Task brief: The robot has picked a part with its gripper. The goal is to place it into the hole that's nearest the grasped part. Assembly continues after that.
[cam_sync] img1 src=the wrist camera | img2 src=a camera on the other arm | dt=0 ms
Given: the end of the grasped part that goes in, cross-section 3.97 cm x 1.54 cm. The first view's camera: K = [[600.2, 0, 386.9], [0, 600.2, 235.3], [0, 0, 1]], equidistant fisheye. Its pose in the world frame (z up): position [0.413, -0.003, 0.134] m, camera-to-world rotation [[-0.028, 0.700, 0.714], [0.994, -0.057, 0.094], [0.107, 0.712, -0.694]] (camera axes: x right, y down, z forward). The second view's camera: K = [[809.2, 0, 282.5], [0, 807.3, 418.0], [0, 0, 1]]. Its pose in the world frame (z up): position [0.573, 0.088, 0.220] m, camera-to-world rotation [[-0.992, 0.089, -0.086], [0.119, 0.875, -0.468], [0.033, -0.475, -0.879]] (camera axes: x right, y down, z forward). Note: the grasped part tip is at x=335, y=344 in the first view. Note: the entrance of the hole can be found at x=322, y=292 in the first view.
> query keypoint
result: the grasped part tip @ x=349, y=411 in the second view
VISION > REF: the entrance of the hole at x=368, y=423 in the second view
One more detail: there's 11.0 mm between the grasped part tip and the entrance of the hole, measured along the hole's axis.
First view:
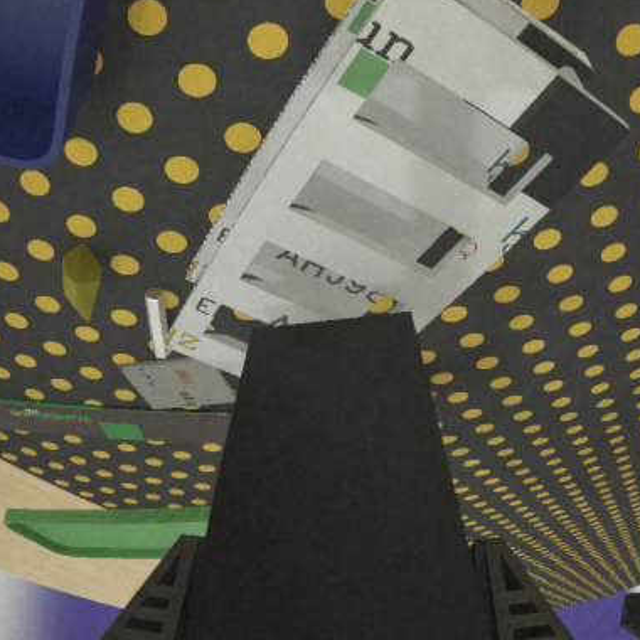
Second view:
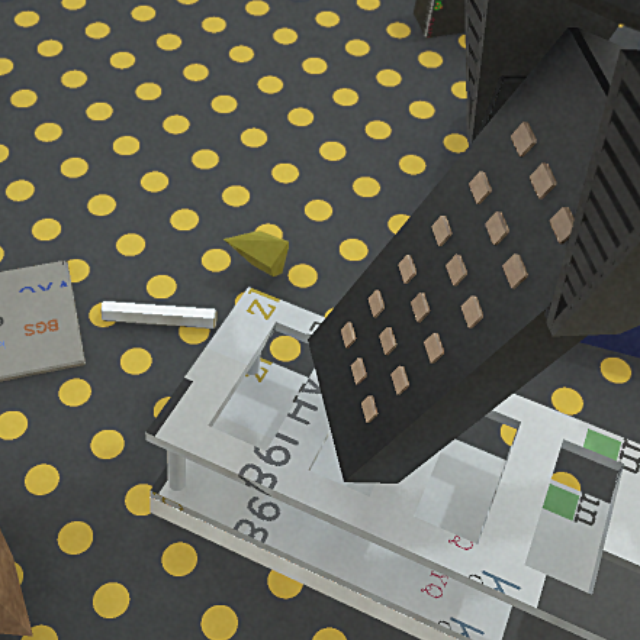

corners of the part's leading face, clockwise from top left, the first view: x=257, y=329, x=407, y=312, x=411, y=358, x=266, y=373
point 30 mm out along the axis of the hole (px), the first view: x=312, y=389
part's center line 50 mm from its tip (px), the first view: x=336, y=481
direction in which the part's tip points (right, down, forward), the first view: [-0.08, -0.35, 0.93]
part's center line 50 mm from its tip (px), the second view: x=478, y=285
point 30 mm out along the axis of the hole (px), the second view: x=391, y=348
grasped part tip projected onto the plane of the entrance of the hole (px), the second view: x=342, y=436
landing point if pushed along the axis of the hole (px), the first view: x=337, y=312
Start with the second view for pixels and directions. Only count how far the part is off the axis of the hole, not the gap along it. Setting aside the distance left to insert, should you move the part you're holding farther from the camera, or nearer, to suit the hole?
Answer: Farther
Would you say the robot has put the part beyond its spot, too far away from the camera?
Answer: No
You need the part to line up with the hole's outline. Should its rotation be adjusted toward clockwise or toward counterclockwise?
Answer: It should be adjusted toward clockwise.
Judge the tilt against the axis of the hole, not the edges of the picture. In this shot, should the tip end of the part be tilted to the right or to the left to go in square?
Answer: It should be tilted to the right.
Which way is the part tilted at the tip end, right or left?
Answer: Left
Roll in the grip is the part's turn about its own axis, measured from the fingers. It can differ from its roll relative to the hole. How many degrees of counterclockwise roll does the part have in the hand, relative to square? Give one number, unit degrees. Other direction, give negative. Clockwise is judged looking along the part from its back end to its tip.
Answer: 5
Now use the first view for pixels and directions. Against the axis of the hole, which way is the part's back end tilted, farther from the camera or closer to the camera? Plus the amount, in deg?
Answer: closer, 21°
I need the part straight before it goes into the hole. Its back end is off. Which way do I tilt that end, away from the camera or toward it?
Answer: Away from the camera.
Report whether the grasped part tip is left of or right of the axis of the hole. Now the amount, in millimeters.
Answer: right, 4.4 mm
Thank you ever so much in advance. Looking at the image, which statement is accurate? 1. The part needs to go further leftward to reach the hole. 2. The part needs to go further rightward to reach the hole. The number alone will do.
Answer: 1
